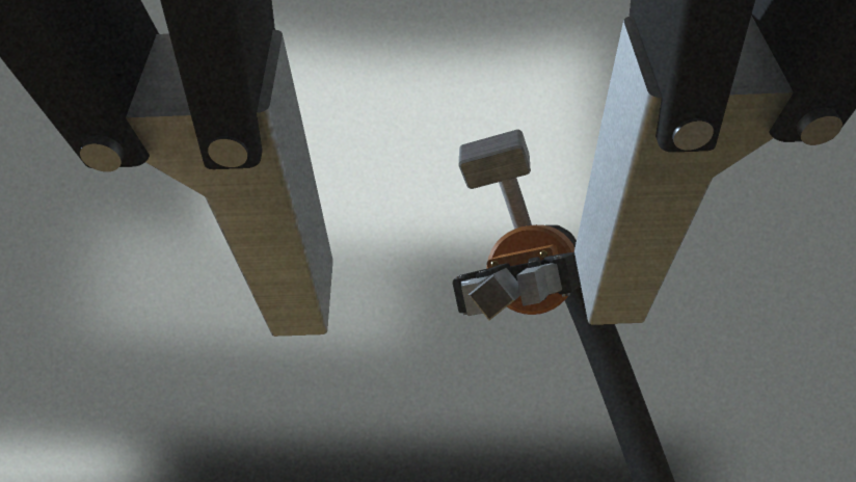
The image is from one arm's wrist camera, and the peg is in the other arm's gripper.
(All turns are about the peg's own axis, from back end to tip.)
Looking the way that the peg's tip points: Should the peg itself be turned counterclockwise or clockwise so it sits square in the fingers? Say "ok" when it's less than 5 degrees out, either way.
Counterclockwise

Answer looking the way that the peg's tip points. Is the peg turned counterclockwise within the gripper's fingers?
No

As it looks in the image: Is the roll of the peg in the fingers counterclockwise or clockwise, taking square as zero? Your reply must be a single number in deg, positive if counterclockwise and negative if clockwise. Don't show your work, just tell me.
28
